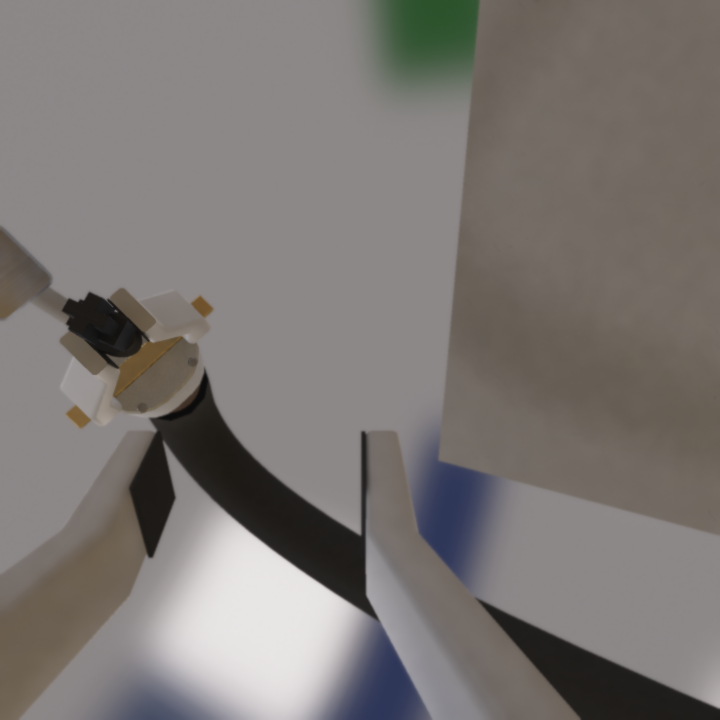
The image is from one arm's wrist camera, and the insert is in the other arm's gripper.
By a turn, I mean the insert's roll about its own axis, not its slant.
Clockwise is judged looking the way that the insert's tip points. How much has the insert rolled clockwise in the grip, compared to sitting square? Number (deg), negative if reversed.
20

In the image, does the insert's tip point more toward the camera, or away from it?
toward

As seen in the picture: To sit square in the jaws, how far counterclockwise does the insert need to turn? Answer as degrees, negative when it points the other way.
-20
